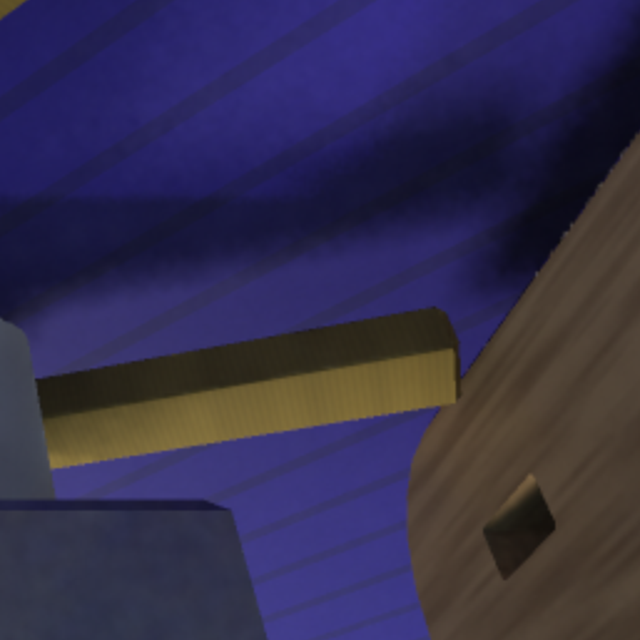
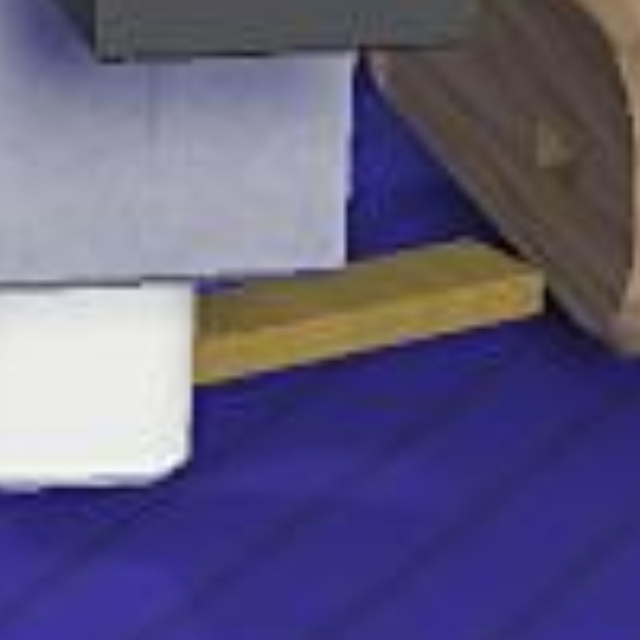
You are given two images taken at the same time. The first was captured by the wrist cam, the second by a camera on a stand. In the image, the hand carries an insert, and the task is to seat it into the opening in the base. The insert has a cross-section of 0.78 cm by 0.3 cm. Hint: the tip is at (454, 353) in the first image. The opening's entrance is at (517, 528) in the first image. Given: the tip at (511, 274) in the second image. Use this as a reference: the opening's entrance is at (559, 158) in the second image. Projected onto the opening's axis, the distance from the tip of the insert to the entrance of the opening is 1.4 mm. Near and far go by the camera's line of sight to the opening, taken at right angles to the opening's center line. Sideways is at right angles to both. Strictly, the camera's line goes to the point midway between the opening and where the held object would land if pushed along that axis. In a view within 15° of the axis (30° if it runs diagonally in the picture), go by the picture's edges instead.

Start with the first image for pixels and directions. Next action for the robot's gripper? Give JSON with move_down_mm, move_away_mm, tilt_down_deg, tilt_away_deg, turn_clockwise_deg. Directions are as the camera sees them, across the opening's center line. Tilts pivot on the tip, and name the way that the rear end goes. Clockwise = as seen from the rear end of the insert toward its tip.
{"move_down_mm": 10.4, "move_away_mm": -0.7, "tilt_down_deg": -9, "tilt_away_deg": -19, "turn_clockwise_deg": 0}
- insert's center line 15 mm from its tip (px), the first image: (221, 394)
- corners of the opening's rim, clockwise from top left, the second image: (542, 114), (579, 155), (576, 202), (539, 161)
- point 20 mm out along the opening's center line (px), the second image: (256, 171)
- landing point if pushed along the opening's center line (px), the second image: (532, 273)
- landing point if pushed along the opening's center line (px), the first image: (476, 353)
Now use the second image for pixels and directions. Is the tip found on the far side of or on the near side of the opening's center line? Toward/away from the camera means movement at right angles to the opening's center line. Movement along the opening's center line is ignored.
far side
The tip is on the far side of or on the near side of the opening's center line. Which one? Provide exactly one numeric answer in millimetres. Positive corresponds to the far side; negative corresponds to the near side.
7.1
